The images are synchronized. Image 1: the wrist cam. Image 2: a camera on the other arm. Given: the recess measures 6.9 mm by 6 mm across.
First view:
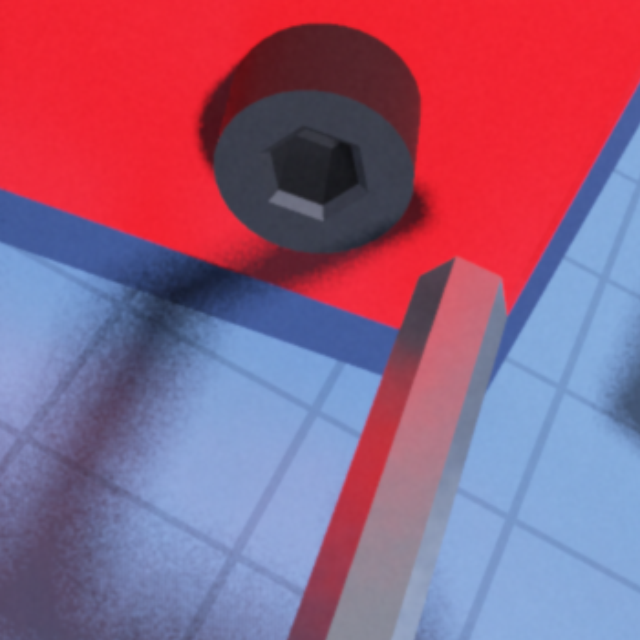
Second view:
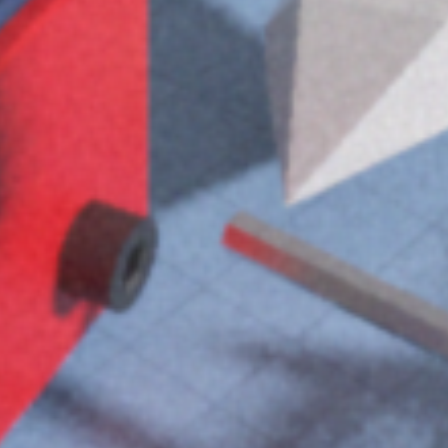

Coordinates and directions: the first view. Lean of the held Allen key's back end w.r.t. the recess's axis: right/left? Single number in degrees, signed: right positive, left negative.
-9
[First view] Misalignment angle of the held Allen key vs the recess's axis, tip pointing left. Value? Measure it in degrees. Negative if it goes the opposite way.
-9
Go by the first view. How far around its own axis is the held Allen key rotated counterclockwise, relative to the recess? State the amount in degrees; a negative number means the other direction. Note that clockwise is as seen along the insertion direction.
1
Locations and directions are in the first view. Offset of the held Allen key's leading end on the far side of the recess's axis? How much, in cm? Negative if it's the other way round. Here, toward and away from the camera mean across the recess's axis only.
0.1
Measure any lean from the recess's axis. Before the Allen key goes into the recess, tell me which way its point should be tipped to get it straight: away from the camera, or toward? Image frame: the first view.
Toward
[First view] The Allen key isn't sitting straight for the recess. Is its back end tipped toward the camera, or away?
Toward
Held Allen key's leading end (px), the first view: (464, 293)
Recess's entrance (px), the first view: (313, 173)
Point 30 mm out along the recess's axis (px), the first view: (260, 471)
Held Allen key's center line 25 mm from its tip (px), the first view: (382, 544)
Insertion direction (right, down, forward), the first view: [0.10, -0.53, 0.84]
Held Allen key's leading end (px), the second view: (231, 230)
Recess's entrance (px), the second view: (135, 265)
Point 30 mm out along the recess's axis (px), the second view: (326, 335)
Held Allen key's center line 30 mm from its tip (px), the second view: (409, 318)
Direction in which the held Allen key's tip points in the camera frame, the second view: [-0.79, -0.41, 0.46]
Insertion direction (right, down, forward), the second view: [-0.88, -0.32, 0.36]
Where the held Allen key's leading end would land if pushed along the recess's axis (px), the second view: (172, 209)
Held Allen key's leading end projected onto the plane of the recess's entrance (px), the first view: (469, 206)
